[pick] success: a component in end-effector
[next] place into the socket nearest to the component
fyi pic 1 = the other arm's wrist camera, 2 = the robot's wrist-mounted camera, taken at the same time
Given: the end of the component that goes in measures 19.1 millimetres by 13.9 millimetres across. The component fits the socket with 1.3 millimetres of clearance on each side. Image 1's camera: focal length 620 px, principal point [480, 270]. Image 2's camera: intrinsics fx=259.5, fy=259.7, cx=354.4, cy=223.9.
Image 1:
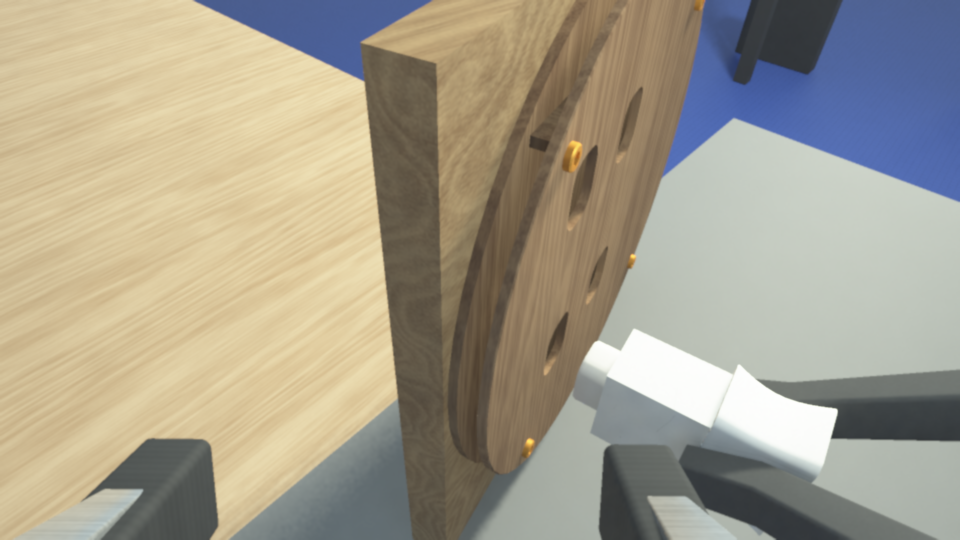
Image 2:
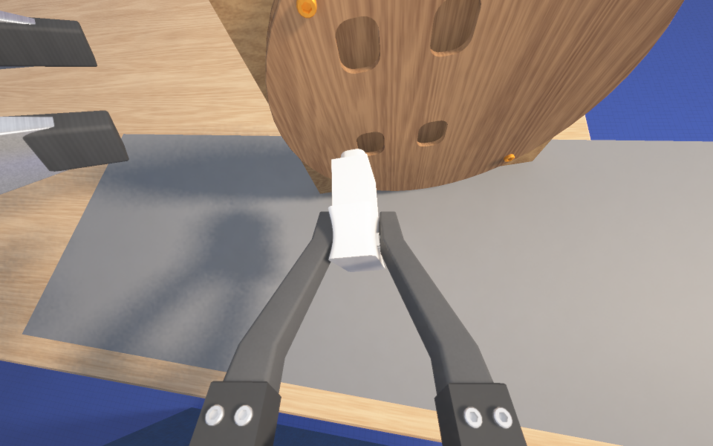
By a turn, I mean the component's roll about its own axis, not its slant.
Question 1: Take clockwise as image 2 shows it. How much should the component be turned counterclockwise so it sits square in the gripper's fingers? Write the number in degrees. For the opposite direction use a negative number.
-11.8
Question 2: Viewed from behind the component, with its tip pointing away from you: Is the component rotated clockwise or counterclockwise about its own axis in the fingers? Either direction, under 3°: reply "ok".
counterclockwise
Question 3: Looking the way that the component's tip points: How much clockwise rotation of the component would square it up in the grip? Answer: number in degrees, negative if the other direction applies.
+11.8
